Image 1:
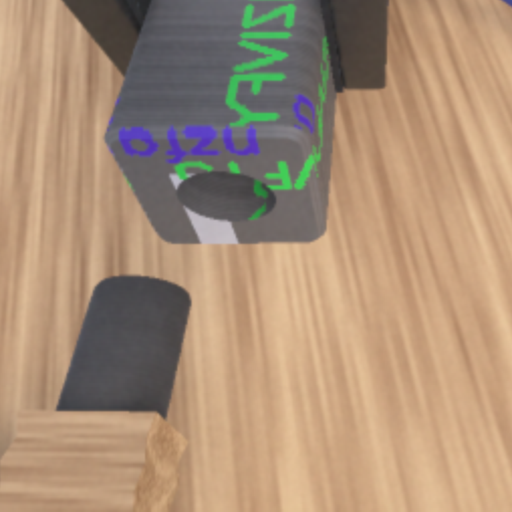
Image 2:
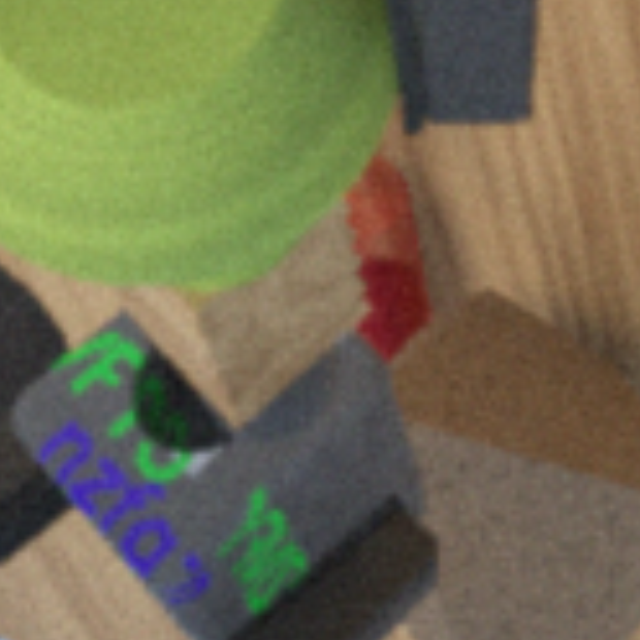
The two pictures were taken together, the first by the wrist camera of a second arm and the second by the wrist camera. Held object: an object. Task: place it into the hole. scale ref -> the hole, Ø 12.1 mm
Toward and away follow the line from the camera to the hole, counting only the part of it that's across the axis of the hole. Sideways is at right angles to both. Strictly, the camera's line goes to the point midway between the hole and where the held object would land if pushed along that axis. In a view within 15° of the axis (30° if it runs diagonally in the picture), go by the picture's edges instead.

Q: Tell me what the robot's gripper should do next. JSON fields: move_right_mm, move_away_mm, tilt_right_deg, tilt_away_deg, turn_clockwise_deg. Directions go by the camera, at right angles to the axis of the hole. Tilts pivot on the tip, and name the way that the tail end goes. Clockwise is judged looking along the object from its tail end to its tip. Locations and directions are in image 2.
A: {"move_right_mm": -5.6, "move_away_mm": 7.3, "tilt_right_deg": -2, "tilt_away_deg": 1, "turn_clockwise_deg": 0}
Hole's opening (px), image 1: (226, 197)
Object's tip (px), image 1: (144, 292)
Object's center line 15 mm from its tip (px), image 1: (105, 440)
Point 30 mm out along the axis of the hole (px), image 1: (172, 485)
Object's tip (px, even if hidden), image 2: (272, 378)
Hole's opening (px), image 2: (199, 386)
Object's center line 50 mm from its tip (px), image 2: (160, 51)
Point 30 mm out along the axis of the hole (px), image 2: (115, 234)
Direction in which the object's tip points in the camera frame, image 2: [-0.01, 0.57, 0.82]
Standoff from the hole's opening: 10.3 mm
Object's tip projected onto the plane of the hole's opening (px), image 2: (292, 423)
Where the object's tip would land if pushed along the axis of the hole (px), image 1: (164, 212)
